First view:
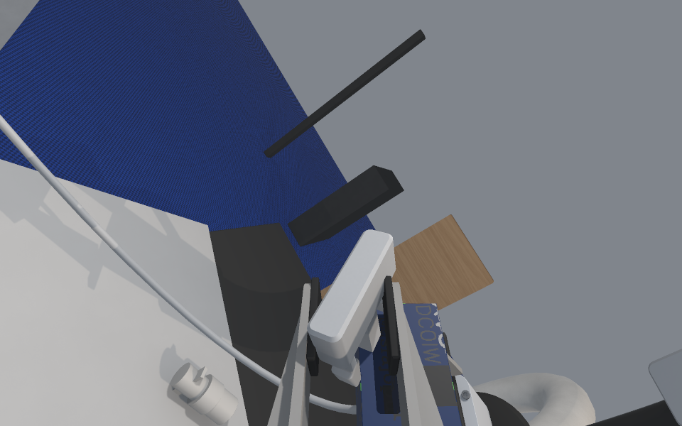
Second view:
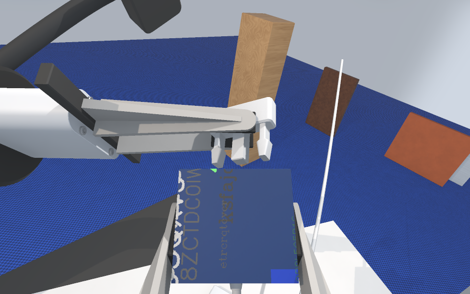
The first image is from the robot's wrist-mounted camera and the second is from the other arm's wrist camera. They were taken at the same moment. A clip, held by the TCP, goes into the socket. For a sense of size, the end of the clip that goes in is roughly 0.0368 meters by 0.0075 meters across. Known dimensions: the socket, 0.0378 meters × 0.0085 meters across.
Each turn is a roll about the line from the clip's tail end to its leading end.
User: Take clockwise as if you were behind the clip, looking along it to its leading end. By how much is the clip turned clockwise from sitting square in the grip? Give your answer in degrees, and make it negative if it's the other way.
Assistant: 27
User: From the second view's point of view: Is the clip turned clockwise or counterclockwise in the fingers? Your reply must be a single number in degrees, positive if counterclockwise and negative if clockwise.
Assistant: 27
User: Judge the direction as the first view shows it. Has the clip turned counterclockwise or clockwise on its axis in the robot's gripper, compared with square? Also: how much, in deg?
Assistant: clockwise, 27 degrees
